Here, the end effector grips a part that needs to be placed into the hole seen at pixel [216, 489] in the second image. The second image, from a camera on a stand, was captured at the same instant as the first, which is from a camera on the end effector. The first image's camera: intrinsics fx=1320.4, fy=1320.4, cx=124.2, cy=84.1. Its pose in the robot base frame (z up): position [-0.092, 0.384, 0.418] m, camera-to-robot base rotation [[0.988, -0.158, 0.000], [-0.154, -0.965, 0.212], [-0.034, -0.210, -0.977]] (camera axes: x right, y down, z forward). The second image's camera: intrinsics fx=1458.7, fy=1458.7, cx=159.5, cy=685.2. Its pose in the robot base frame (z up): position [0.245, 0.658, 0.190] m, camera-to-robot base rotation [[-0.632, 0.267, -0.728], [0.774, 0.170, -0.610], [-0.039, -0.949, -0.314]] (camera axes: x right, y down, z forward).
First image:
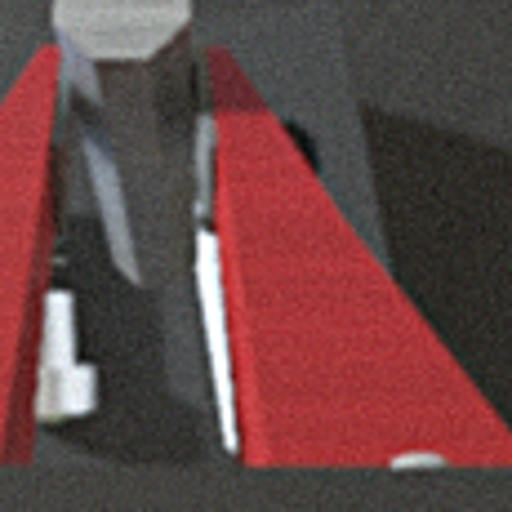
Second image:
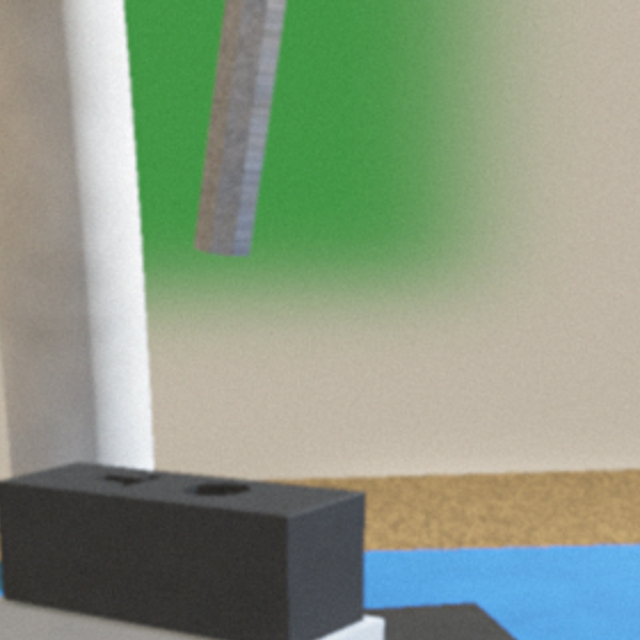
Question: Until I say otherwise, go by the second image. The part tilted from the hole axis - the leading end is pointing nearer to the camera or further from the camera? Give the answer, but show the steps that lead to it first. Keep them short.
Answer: If it were straight, the part would be seen about 88° from end-on
It's seen about 81° from end-on
Its upper end leans 88 - 81 = 7° nearer to the camera, so its leading end points further from the camera
Answer: further
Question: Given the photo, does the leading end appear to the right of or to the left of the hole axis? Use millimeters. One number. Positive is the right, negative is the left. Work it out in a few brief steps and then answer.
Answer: Leading end at [221, 250], hole at [216, 489]
Gap along the axis ≈ 59.2 mm
Pushed straight in, it lands at [226, 464]
Its miss has a component of 11.3 px to the right
Scale that way ≈ 3.63 px/mm
Offset = 11.3 / 3.63 = 3.1 mm
Answer: 3.1
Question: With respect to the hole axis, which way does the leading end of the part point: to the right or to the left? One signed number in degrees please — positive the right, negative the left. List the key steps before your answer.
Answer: Leading end at [221, 250]
50 mm back along its center line: [248, 54]
If it were straight, that would be at [216, 53]
The difference has a component of 31.3 px to the right
At about 3.81 px/mm, that's 31.3 / 3.81 = 8.2 mm
Its upper end leans asin(8.2 / 50) = 9° that way, so its leading end points to the left
Answer: -9
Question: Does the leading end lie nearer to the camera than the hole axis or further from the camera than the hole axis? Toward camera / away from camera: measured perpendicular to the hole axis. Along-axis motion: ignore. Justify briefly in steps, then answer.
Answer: Leading end at [221, 250], hole at [216, 489]
Gap along the axis ≈ 59.2 mm
Pushed straight in, it lands at [226, 464]
Its miss has a component of 24.6 px further from the camera
Scale that way ≈ 0.65 px/mm
Offset = 24.6 / 0.65 = 37.8 mm
Answer: further
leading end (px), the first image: [158, 247]
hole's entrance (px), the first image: [284, 159]
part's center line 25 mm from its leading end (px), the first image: [151, 202]
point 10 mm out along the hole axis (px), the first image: [288, 153]
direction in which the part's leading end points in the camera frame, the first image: [0.07, 0.40, 0.91]
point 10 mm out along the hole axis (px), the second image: [215, 451]
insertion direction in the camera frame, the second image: [0.04, 0.95, 0.31]
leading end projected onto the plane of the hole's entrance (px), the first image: [160, 270]
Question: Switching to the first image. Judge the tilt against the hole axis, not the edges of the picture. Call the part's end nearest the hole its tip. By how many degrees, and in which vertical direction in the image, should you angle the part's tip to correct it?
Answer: 12° up
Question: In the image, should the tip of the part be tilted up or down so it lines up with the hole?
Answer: up
